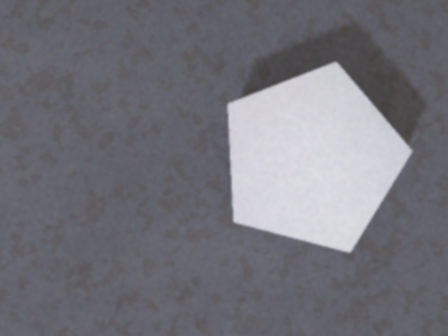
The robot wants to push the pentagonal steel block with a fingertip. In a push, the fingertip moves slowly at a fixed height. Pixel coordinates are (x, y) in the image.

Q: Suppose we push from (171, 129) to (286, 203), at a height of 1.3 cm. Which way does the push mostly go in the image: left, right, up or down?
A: right

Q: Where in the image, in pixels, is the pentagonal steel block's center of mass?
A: (310, 160)

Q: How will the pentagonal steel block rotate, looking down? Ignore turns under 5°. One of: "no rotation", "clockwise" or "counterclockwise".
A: counterclockwise
